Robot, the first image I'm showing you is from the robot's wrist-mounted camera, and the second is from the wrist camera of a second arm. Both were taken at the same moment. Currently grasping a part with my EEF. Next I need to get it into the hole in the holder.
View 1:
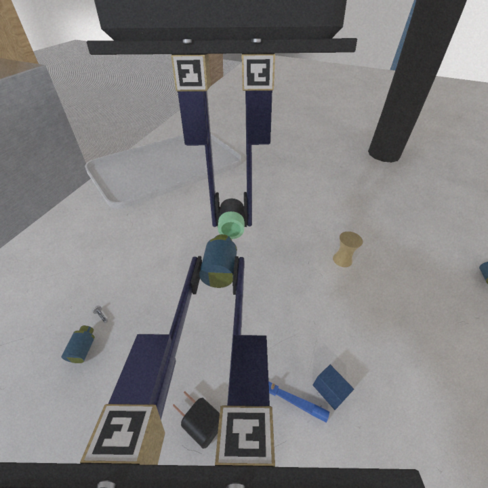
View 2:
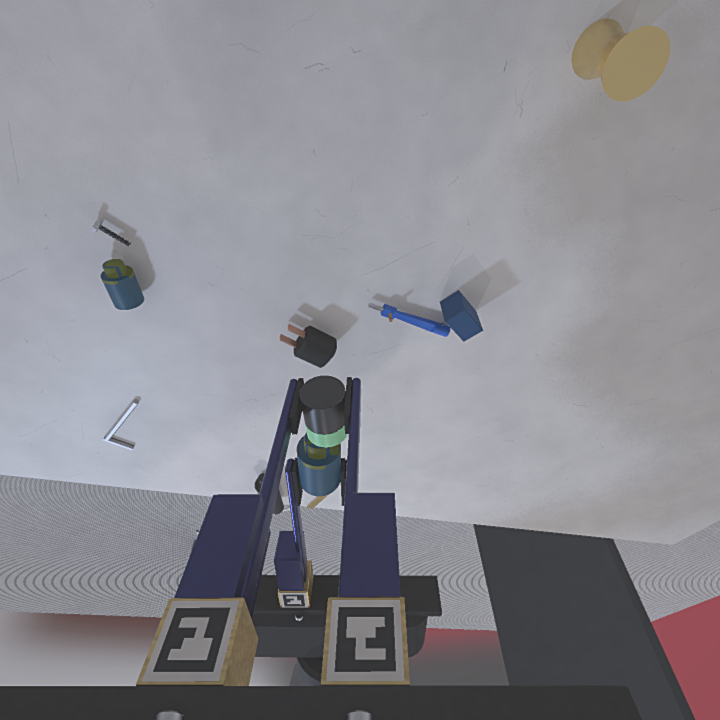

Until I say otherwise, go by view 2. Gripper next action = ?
Swing the part's tail end 4 degrees to the right, pivoting on its tip. Shift the part 5 mm to the right and 4 mm nearer to the camera. Then guide it straight in.
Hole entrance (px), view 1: (231, 229)
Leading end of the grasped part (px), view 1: (222, 241)
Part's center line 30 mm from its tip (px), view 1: (216, 275)
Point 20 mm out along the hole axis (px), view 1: (230, 250)
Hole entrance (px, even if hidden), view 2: (327, 429)
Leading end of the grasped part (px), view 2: (318, 437)
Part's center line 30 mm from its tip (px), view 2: (320, 476)
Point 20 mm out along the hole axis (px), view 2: (331, 456)
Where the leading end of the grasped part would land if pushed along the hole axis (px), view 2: (316, 425)
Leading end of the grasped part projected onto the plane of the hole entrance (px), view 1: (223, 232)

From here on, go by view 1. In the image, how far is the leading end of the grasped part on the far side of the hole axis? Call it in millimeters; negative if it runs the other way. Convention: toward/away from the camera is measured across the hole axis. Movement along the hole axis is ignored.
3

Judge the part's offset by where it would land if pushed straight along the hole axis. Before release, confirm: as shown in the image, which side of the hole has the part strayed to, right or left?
Left

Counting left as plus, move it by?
-5 mm
